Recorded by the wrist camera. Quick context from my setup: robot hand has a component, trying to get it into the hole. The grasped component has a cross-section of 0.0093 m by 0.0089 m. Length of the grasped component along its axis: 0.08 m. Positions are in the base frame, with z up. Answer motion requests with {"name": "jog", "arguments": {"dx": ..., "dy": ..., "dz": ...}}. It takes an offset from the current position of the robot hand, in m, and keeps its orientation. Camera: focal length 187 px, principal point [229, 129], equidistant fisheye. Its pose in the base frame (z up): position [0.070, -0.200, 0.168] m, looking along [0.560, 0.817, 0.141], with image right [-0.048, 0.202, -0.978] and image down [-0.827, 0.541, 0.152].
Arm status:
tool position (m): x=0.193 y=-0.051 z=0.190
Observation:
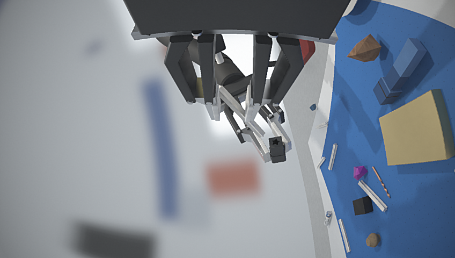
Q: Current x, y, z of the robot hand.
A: x=0.193 y=-0.051 z=0.190

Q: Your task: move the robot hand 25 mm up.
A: {"name": "jog", "arguments": {"dx": 0.000, "dy": 0.000, "dz": 0.025}}
